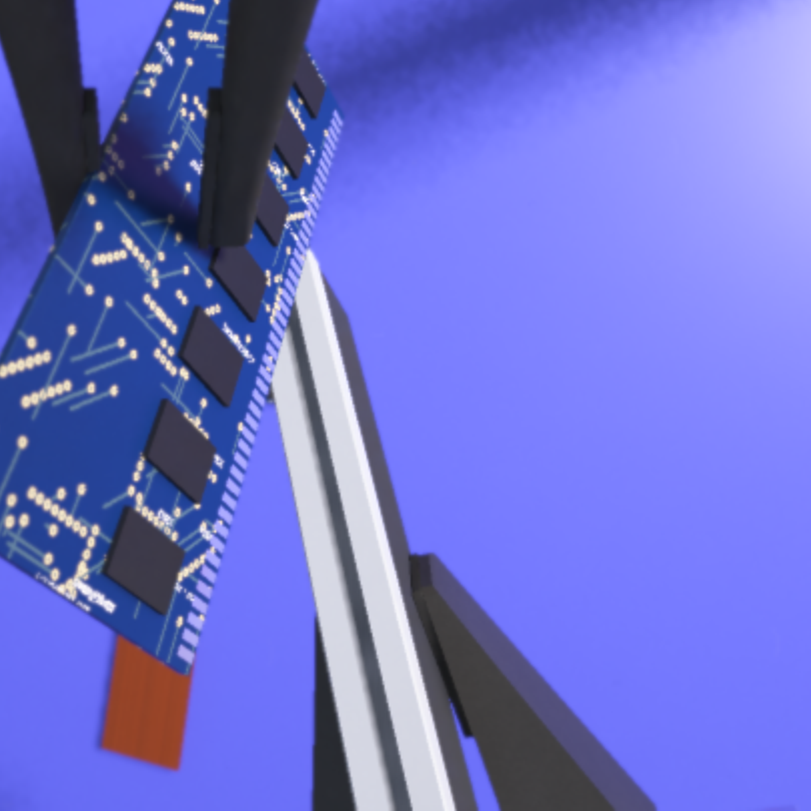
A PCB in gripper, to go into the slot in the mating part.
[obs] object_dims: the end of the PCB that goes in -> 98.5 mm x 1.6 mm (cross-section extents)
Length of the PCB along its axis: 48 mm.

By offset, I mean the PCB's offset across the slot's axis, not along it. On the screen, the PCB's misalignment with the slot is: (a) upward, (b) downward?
(a) upward
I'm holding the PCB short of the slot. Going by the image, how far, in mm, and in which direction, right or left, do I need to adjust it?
2.2 mm, right
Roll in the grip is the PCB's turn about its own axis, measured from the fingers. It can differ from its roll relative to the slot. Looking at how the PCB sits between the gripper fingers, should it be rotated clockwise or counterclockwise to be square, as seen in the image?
Counterclockwise
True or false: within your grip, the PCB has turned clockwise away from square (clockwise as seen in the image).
True
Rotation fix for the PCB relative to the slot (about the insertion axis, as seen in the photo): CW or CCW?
CCW
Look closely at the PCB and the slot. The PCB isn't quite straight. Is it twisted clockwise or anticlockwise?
clockwise
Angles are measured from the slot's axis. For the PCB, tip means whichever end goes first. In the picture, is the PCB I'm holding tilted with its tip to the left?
No
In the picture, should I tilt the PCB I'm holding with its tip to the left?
Yes
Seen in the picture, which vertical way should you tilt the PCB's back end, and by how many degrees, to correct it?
Down, 14.0°
